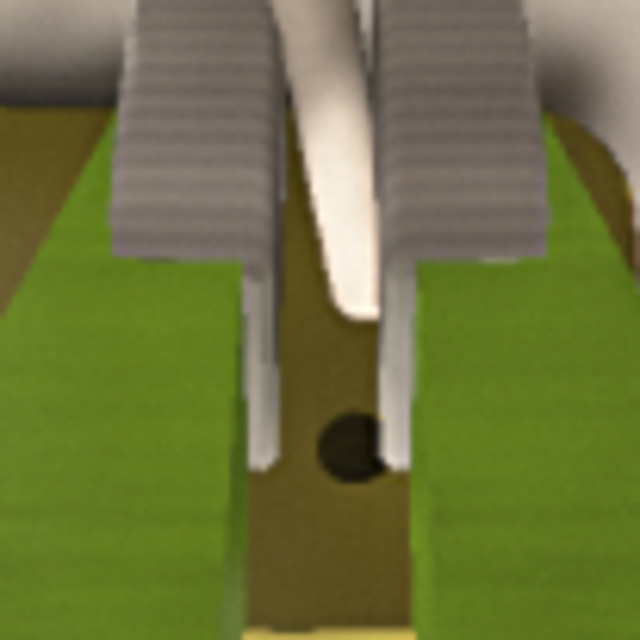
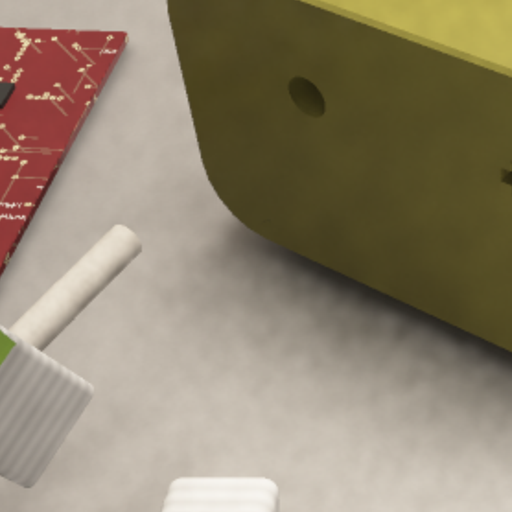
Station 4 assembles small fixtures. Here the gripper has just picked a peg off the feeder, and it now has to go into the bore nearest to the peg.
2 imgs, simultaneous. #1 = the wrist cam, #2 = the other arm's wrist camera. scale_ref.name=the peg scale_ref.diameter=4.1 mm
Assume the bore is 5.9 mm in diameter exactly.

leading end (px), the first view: (366, 288)
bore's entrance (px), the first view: (355, 447)
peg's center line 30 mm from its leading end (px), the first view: (317, 18)
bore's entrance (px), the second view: (306, 97)
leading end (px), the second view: (127, 238)
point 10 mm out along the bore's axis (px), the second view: (253, 140)
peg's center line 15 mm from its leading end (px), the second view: (37, 328)
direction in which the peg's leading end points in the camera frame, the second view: [0.51, -0.66, 0.56]
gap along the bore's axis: 30.4 mm
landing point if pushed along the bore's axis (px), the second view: (301, 98)
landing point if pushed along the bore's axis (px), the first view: (367, 440)

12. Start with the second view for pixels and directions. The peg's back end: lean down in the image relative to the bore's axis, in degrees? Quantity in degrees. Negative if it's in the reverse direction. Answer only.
5

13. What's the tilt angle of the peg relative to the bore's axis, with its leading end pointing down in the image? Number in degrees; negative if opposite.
-5

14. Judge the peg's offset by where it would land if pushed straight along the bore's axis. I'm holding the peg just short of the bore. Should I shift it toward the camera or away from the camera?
I should shift it toward the camera.
